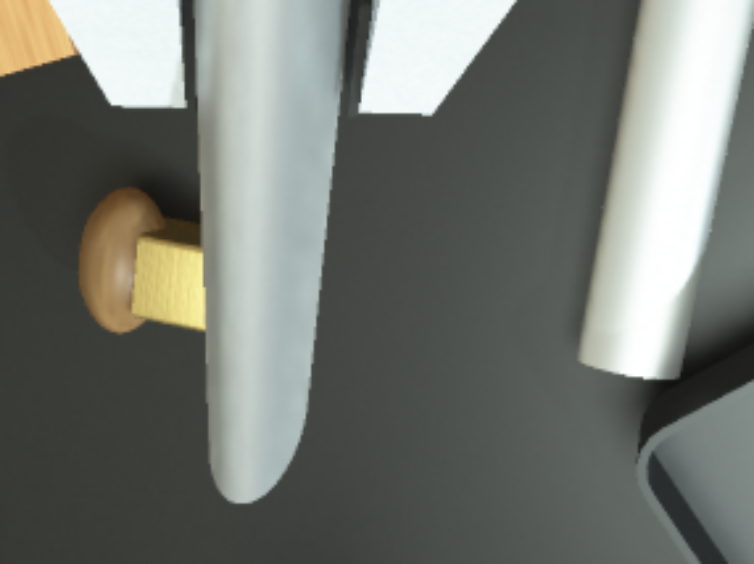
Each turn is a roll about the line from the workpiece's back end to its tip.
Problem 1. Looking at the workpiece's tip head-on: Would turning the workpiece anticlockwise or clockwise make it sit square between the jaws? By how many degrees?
13° clockwise
